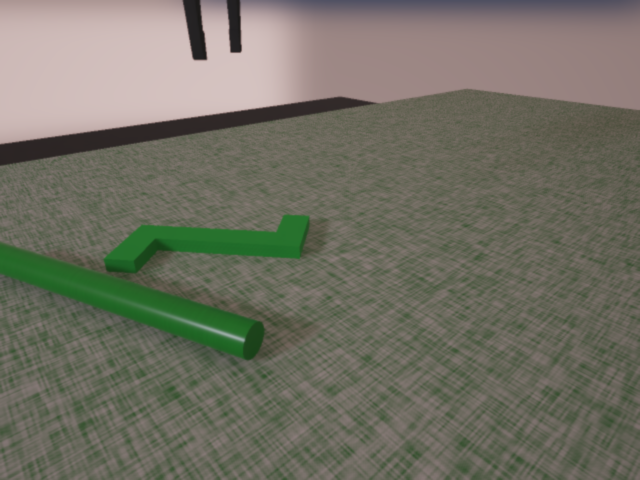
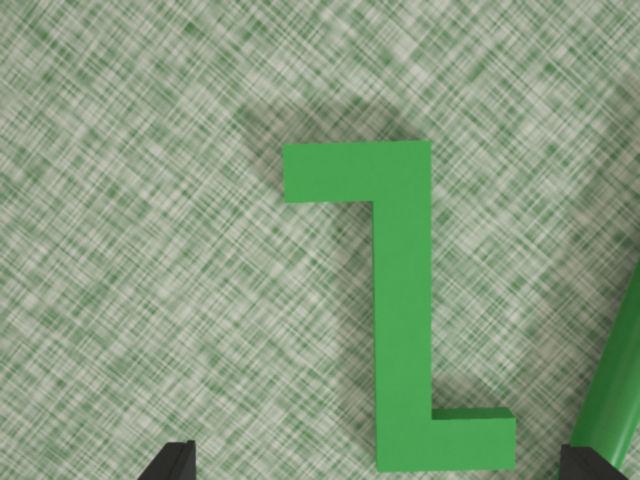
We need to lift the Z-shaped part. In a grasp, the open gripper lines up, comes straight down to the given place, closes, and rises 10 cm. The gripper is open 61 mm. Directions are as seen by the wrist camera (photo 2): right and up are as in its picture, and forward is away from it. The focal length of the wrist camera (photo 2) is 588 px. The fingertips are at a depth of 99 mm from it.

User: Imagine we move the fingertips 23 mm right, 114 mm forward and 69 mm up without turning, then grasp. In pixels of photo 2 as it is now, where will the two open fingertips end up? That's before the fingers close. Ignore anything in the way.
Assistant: (326, 151) and (495, 153)

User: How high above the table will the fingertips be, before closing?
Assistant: 8 mm

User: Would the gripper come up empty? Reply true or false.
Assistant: true

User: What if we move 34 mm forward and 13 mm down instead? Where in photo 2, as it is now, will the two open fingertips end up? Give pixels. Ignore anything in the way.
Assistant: (227, 460) and (498, 463)

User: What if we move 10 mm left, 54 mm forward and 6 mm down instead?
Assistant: (199, 406) and (434, 409)
